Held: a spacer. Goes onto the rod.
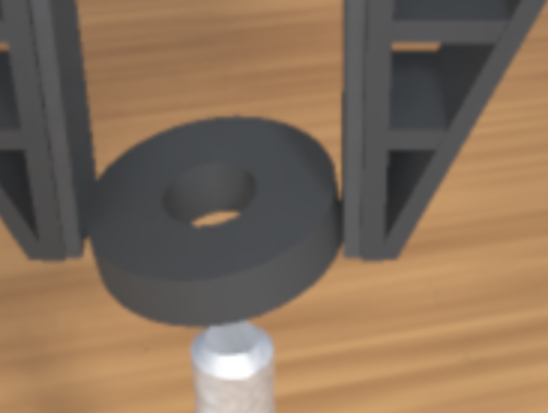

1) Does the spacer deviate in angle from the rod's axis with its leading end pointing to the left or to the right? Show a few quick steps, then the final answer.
Leading end at (221, 242)
10 mm back along its center line: (198, 148)
If it were straight, that would be at (216, 145)
The difference has a component of 18.2 px to the left
At about 12.6 px/mm, that's 18.2 / 12.6 = 1.4 mm
Its rear end leans asin(1.4 / 10) = 8° that way, so its leading end points to the right
Answer: right
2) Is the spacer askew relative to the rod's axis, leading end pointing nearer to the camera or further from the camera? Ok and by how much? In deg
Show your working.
Leading end at (221, 242)
10 mm back along its center line: (198, 148)
If it were straight, that would be at (216, 145)
The difference has a component of 0.4 px nearer to the camera
At about 7.48 px/mm, that's 0.4 / 7.48 = 0.1 mm
Its rear end leans asin(0.1 / 10) = 1° that way, so its leading end points further from the camera
Answer: 1 degree further
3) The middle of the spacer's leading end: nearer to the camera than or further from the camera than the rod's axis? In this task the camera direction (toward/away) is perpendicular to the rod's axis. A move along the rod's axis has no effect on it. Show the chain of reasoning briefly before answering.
Leading end at (221, 242), rod at (231, 338)
Gap along the axis ≈ 10.3 mm
Pushed straight on, it lands at (226, 331)
Its miss has a component of 7.0 px further from the camera
Scale that way ≈ 7.8 px/mm
Offset = 7.0 / 7.8 = 0.9 mm
Answer: further
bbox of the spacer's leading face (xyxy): [99, 164, 345, 329]
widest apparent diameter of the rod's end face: 54 px
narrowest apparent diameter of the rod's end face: 37 px
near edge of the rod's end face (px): (232, 357)
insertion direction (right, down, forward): [0.00, 0.75, 0.66]
